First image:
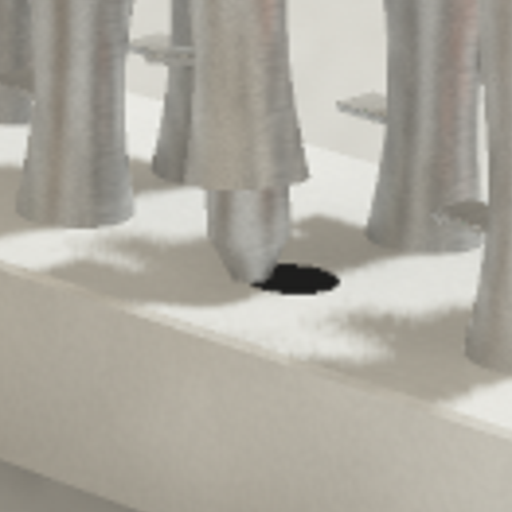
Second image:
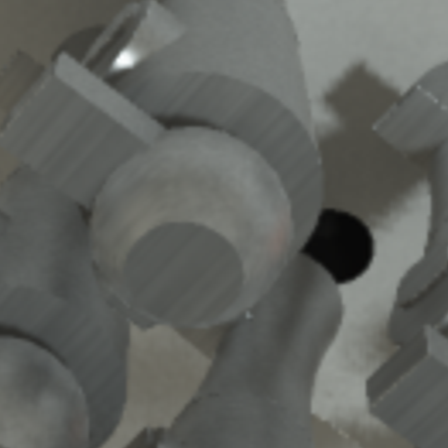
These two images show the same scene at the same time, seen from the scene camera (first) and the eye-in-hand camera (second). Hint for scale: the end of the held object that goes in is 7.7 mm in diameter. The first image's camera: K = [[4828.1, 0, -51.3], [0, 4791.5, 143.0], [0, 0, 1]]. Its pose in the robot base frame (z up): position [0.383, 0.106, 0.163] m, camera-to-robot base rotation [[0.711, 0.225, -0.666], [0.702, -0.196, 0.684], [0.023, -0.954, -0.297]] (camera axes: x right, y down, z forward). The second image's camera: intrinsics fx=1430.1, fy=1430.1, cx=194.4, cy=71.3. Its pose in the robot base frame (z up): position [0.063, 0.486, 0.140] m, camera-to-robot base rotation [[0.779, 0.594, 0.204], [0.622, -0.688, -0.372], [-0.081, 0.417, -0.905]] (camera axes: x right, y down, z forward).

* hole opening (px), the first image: (292, 279)
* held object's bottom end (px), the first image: (251, 278)
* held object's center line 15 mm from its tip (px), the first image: (244, 118)
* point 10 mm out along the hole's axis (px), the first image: (297, 176)
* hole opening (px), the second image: (329, 247)
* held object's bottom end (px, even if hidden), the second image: (291, 266)
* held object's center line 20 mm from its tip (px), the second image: (265, 362)
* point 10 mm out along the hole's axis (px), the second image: (330, 305)
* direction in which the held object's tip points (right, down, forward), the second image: [0.17, -0.28, 0.94]
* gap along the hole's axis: 0.5 mm
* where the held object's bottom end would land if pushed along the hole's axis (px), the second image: (291, 263)
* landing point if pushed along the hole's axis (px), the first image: (251, 284)
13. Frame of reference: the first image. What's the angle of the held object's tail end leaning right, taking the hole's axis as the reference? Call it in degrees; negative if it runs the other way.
-5.1
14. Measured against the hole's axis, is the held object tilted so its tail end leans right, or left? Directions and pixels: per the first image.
left
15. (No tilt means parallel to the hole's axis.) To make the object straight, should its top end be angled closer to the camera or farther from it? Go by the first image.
It should be angled closer to the camera.
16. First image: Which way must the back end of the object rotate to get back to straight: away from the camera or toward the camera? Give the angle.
Toward the camera, 8.3°
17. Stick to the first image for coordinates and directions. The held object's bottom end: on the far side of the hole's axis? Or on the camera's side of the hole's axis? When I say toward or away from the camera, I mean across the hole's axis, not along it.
camera's side
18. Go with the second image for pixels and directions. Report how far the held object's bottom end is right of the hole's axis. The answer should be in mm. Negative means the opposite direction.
-3.7
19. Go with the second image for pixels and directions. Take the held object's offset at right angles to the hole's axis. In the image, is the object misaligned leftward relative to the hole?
Yes
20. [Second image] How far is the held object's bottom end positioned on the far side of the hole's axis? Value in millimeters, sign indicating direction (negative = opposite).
1.9
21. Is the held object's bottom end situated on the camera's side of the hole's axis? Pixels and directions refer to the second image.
no
